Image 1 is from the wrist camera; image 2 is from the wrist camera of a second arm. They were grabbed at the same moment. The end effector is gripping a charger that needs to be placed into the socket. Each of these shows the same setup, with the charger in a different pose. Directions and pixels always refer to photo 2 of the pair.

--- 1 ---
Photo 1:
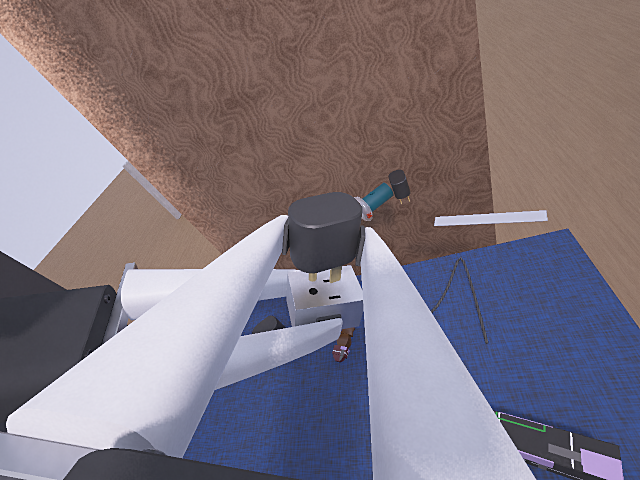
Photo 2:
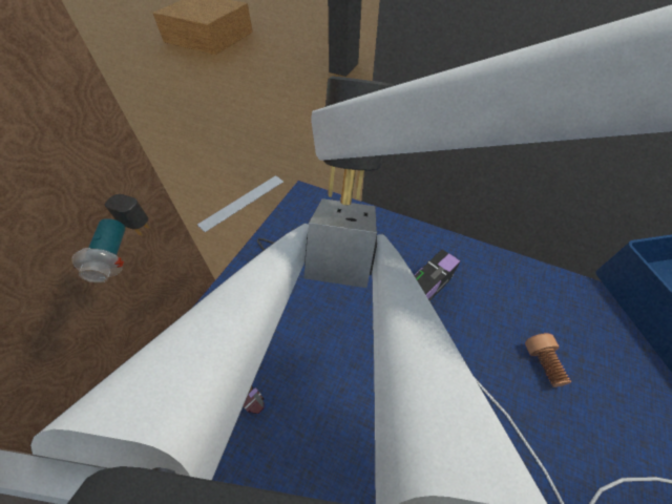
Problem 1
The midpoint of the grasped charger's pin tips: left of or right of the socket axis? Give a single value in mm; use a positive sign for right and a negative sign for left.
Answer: -4

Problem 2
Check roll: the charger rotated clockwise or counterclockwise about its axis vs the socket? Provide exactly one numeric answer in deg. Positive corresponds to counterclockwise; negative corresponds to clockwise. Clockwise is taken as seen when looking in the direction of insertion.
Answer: 10

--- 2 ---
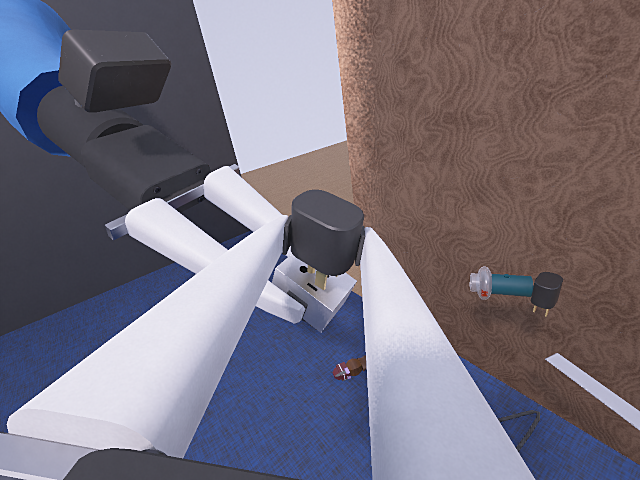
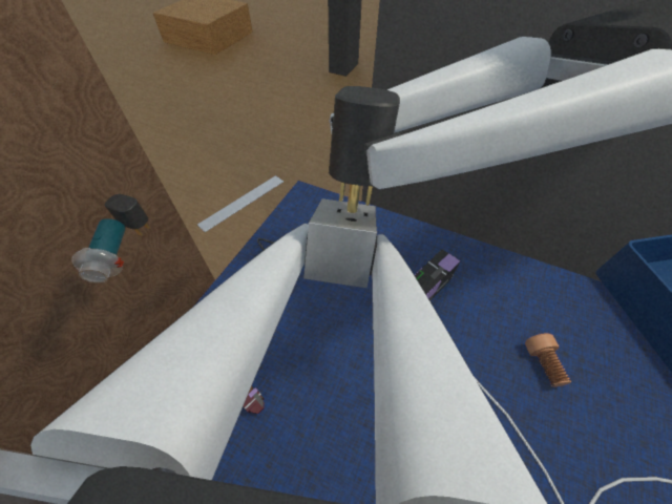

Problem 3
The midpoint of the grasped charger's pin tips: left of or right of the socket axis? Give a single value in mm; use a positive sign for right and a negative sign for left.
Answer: 0

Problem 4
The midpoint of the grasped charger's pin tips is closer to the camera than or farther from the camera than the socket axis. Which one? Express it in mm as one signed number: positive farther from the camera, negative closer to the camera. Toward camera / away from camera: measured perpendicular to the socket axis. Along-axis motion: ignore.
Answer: 5

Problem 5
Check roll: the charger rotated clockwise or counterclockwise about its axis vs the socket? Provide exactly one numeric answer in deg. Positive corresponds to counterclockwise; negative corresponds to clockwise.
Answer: -3

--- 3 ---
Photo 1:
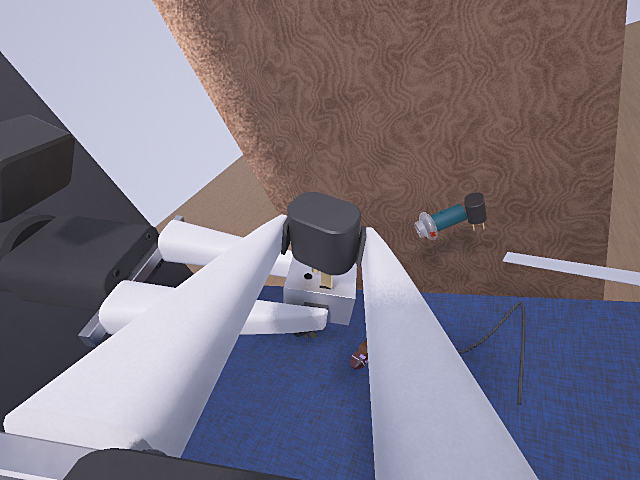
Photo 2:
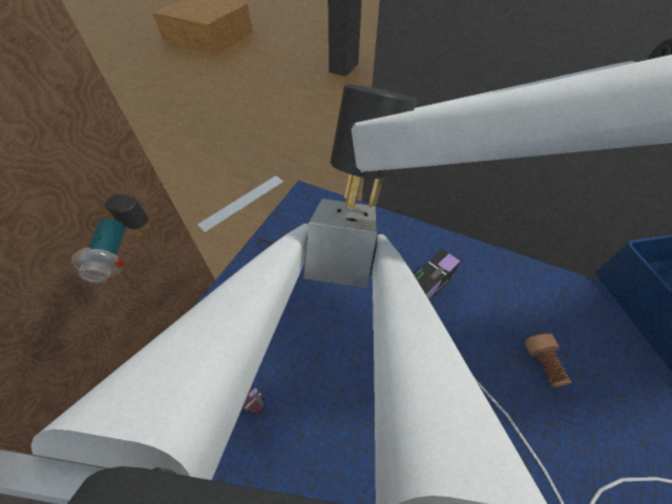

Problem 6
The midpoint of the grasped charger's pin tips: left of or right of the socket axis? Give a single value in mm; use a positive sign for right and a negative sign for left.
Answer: 1

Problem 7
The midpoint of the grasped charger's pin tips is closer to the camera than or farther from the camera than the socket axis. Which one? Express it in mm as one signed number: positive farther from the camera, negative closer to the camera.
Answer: 3

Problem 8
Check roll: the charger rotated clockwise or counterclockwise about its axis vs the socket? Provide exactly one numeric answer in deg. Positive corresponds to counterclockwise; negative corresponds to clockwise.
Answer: -23

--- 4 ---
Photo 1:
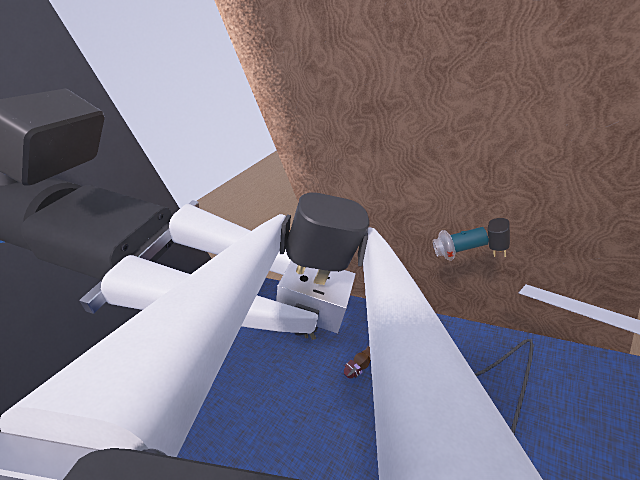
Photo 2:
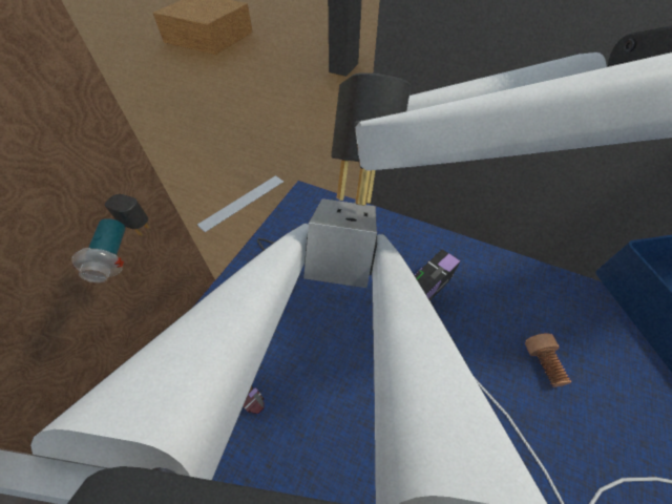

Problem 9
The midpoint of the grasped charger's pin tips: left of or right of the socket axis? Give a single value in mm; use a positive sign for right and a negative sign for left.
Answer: 1

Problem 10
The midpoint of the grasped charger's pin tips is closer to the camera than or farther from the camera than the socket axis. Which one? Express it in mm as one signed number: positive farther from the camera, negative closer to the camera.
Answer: -3

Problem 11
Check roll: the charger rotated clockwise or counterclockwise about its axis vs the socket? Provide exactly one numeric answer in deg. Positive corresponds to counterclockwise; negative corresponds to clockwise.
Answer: 19
